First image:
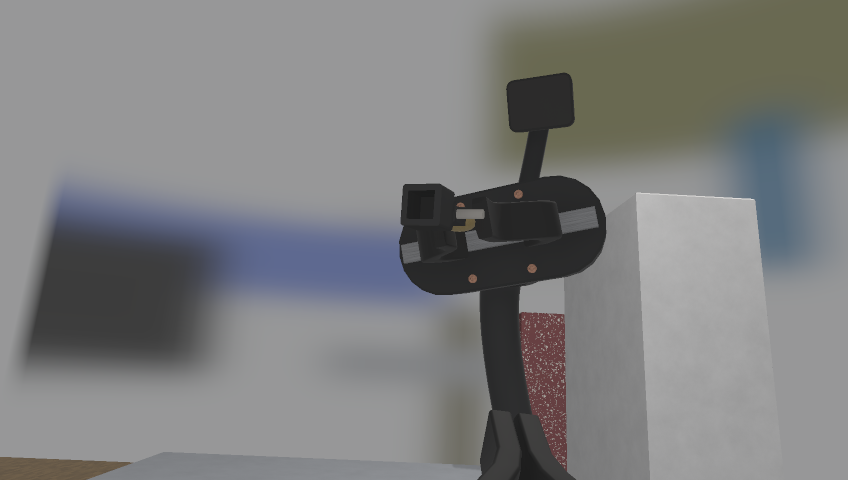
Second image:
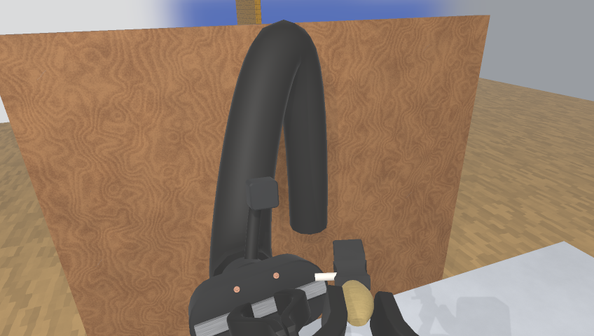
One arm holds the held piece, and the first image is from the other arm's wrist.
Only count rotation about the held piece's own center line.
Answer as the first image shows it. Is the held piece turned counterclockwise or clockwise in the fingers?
Clockwise
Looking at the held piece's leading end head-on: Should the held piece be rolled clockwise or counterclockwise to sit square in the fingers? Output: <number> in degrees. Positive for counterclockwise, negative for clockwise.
13
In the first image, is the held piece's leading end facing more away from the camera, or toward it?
Toward
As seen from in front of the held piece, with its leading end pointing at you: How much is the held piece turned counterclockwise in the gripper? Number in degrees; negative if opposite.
-13
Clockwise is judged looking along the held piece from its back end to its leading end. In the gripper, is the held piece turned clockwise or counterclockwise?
Counterclockwise
